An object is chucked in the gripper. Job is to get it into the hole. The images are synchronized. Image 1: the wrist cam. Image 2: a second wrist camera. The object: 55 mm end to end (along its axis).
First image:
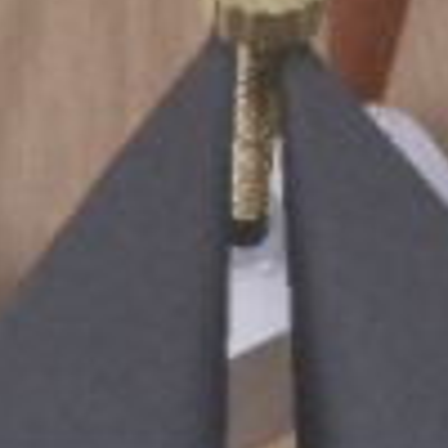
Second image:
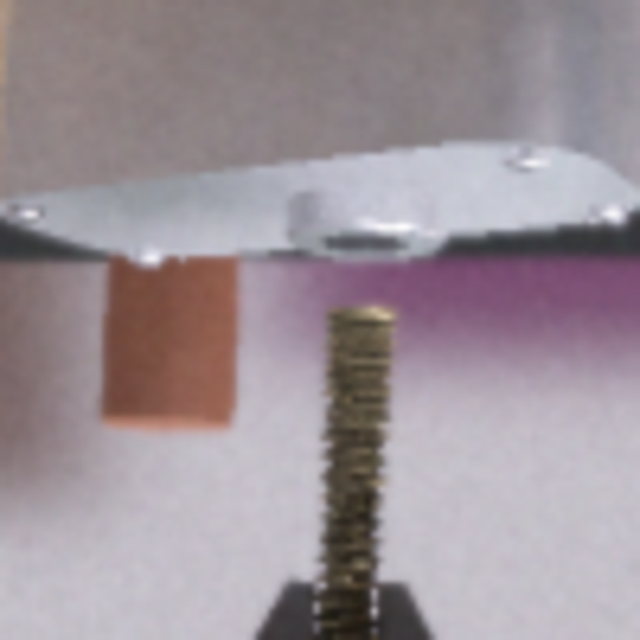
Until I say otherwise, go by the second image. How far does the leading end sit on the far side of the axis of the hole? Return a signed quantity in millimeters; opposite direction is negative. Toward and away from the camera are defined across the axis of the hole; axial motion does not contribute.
0
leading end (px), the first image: (246, 200)
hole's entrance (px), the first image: (244, 224)
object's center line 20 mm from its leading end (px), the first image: (252, 125)
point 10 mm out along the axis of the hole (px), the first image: (245, 190)
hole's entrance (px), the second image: (364, 243)
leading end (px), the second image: (361, 311)
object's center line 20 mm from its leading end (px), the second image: (352, 500)
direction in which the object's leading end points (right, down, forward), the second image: [0.05, -0.99, 0.11]
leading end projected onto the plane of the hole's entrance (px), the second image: (363, 243)
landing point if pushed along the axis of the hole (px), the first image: (245, 224)
